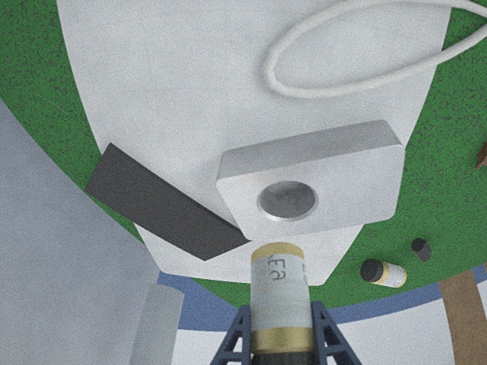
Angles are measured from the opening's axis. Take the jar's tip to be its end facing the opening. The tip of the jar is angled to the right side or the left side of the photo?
It is angled to the left side.
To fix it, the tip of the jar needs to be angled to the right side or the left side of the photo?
It needs to be angled to the right side.
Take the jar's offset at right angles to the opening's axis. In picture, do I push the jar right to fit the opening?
Yes
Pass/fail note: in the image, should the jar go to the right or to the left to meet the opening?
To the right
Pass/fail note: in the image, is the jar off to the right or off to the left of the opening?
Off to the left
